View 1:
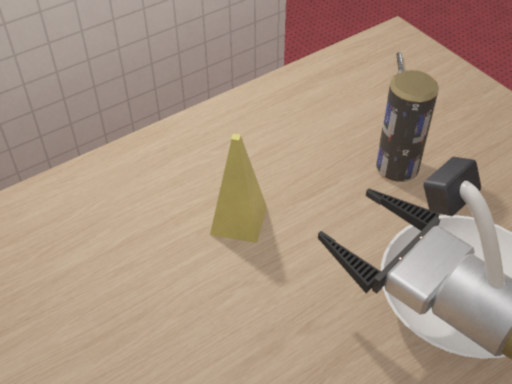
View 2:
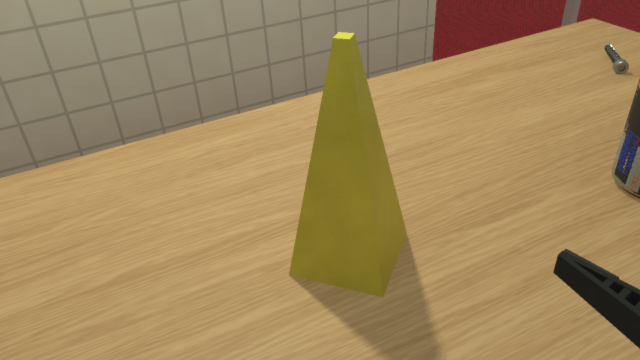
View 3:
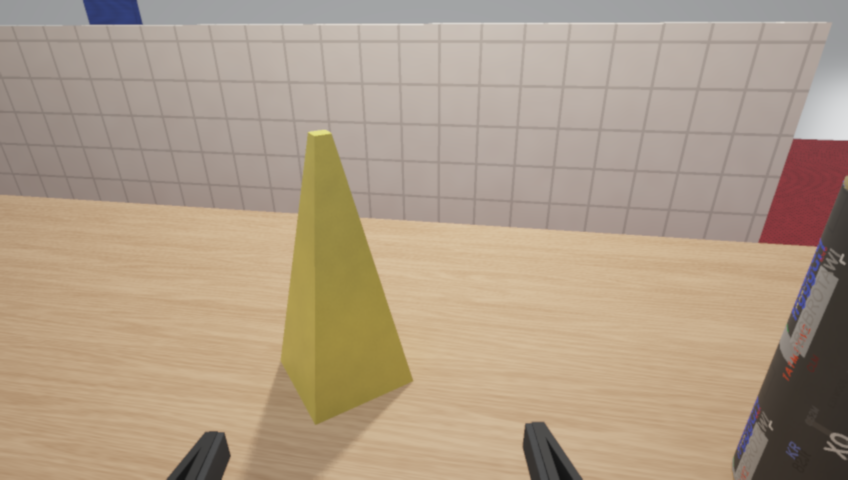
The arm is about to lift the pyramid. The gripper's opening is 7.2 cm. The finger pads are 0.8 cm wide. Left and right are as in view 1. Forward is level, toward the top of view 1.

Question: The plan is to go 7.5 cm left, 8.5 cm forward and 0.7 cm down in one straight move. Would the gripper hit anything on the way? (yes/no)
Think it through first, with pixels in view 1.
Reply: Path of the gripper's tip: (343, 212) to (268, 158)
Height above the table: 8.5 cm to 7.8 cm
After 10.4 cm, a finger hits the pyramid at (247, 185).
Answer: yes
